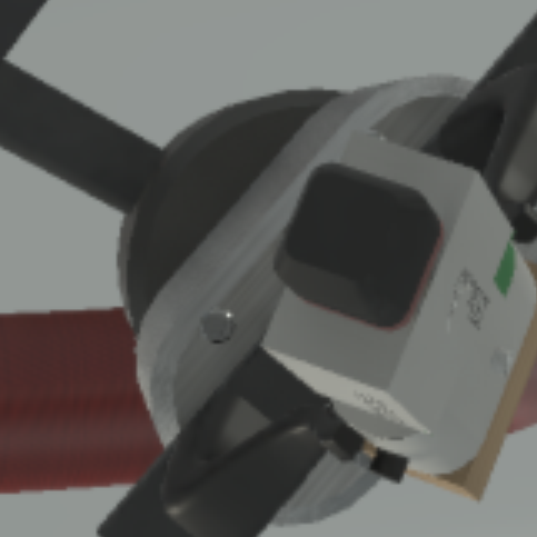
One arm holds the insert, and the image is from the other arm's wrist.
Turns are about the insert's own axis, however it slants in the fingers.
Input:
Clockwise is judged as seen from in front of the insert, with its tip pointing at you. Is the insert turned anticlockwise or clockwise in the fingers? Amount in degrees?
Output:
19 deg anticlockwise

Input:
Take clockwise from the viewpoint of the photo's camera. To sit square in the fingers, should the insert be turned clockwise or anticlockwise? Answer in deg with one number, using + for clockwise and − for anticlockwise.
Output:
19
